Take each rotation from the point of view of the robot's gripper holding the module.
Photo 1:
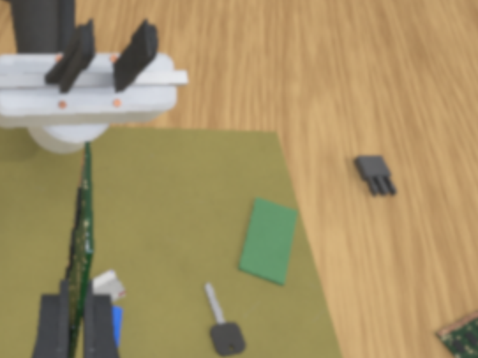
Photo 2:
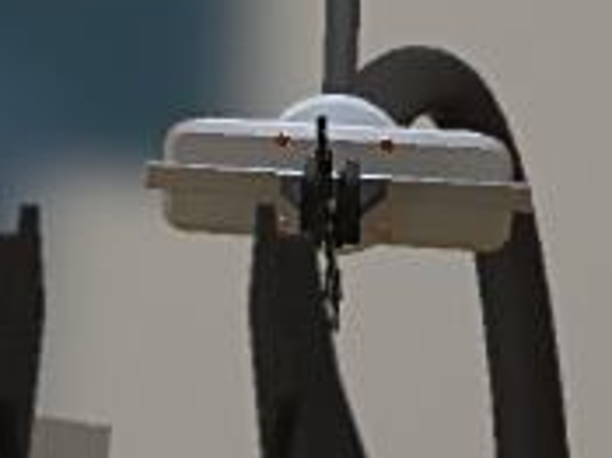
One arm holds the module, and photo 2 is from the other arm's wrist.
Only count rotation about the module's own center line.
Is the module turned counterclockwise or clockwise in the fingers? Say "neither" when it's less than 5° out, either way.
Clockwise
